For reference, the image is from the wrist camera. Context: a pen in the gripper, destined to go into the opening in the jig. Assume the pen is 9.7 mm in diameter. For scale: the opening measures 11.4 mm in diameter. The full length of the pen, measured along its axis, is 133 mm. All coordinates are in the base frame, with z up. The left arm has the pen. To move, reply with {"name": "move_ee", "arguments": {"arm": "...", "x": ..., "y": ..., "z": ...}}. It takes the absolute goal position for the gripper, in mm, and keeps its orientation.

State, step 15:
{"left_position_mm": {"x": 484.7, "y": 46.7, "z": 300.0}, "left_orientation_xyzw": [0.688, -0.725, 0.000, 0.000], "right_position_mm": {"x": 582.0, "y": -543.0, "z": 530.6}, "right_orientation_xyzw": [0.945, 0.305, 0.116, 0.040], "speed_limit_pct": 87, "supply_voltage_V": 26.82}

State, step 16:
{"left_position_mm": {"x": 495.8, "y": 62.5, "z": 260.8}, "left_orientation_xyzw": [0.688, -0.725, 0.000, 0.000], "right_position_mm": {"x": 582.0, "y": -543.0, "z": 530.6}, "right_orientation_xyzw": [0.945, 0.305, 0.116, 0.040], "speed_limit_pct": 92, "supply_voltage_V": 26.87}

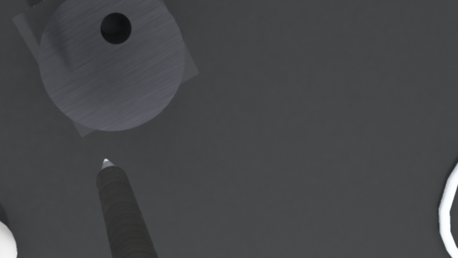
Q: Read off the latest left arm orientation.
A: [0.688, -0.725, 0.000, 0.000]
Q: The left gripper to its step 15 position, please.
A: {"name": "move_ee", "arguments": {"arm": "left", "x": 484.7, "y": 46.7, "z": 300.0}}
